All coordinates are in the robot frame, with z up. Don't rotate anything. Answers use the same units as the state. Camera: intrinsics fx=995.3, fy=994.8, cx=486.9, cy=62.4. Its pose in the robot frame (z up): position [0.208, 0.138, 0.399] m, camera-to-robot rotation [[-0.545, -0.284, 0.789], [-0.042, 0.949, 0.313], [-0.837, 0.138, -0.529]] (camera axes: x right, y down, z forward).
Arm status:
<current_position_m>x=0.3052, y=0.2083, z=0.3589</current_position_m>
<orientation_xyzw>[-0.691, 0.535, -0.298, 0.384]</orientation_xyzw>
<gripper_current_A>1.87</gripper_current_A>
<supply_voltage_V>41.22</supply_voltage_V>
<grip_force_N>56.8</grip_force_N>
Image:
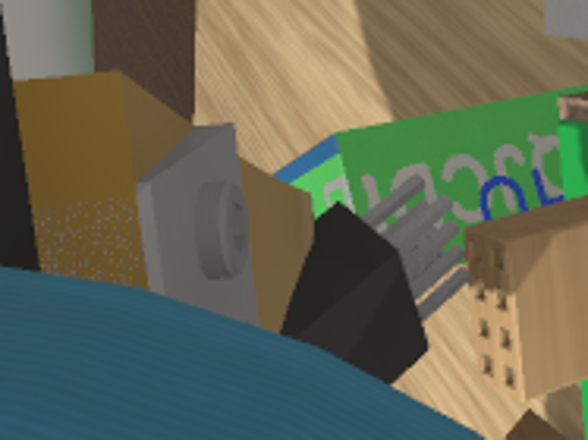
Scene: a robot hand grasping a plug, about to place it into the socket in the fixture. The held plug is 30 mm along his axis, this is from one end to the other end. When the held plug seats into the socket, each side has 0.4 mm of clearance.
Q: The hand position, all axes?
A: x=0.3052, y=0.2083, z=0.3589
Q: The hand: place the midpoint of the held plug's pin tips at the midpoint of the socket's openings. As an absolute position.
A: x=0.2995, y=0.2190, z=0.3549
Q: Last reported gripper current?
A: 1.87 A
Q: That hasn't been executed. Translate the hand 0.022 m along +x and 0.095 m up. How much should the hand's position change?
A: x=0.0220, y=0.0000, z=0.0950
